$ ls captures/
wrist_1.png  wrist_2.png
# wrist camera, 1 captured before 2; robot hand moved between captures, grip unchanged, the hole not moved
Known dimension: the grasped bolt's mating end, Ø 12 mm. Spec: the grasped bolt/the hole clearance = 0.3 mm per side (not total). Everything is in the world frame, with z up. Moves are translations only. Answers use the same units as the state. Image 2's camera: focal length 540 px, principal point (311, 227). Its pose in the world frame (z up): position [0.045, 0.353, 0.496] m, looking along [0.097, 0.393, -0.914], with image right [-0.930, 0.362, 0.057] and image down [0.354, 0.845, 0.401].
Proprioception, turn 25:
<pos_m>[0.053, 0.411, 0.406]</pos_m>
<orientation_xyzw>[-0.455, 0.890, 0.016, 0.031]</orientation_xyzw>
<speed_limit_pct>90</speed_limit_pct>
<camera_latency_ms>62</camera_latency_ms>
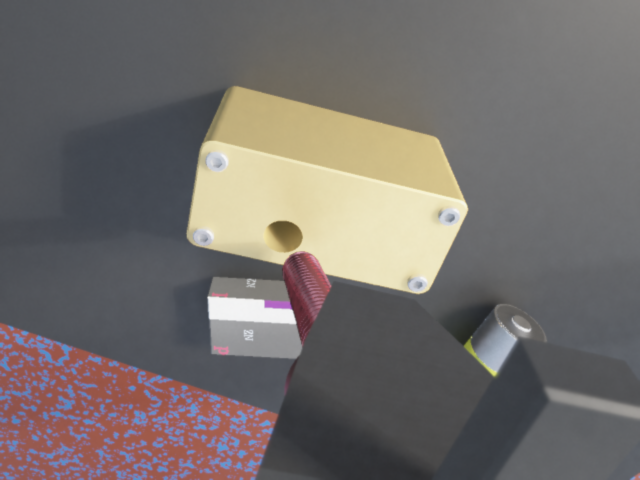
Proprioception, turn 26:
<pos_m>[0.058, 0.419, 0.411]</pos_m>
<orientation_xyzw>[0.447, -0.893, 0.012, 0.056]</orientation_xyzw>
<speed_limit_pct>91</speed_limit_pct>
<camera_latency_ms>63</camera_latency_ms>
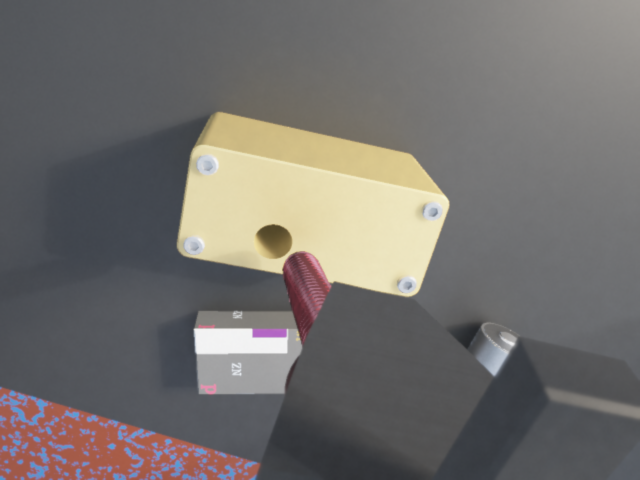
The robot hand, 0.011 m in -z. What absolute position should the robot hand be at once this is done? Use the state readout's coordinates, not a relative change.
[0.058, 0.419, 0.400]

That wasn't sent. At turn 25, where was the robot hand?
[0.053, 0.411, 0.406]
